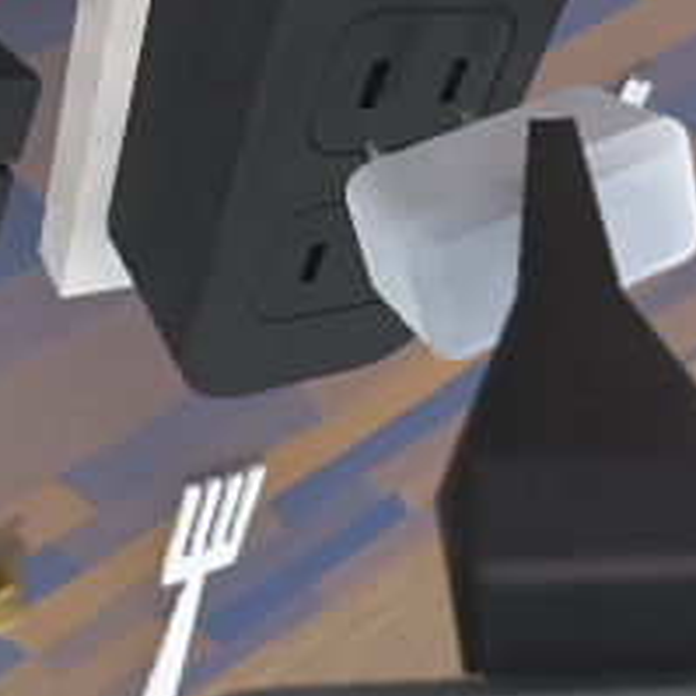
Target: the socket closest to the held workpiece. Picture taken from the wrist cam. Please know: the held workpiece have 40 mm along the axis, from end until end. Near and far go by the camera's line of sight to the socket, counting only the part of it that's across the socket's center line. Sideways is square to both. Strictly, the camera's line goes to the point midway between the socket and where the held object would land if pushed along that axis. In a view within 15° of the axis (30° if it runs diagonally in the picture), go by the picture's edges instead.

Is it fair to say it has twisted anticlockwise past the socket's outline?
Yes
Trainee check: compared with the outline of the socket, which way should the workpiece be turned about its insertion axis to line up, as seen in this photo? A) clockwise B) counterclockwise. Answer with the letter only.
A
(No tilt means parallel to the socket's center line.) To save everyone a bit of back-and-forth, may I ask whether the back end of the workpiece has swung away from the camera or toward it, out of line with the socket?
Toward
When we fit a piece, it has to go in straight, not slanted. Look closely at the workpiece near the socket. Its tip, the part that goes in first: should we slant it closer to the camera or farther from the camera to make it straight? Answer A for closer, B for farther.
A
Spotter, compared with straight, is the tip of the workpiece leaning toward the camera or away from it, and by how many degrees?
Away from the camera, 27.7°
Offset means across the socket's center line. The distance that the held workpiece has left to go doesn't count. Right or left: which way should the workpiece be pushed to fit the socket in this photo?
It should be pushed to the right.
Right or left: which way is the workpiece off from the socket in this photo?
It's off to the left.
